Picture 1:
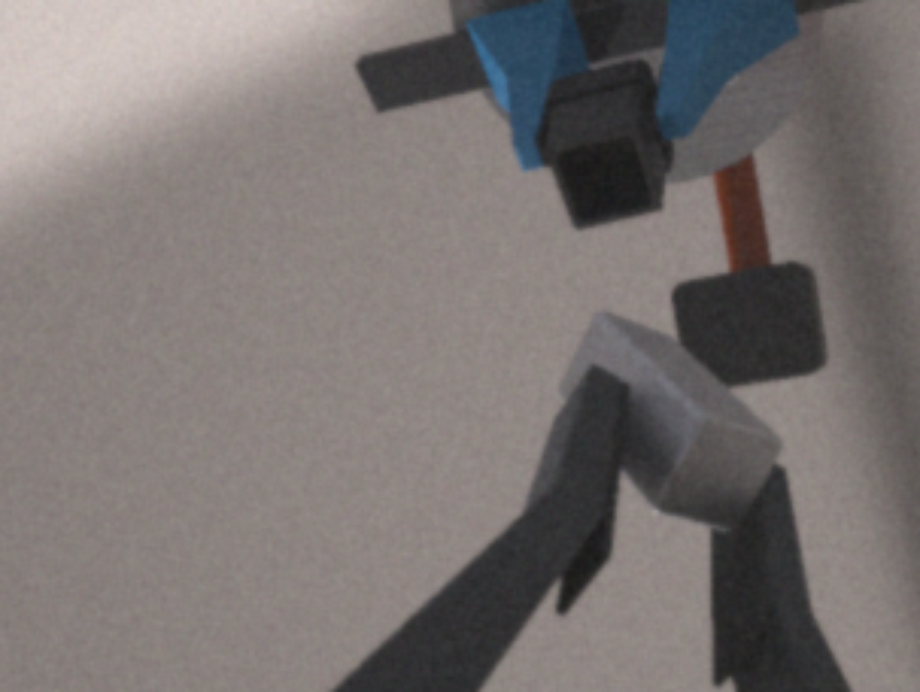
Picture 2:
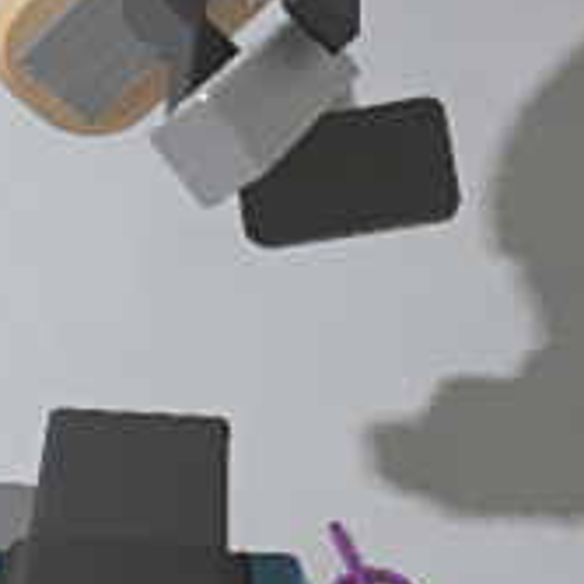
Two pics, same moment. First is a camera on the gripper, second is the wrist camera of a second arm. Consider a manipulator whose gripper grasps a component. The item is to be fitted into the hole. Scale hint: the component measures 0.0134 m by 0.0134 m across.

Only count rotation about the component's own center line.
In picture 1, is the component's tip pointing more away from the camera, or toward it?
away
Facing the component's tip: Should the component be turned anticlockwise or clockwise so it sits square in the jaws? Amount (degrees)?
4.8° anticlockwise
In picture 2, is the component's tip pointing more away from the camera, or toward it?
toward
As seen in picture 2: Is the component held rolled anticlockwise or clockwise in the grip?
clockwise
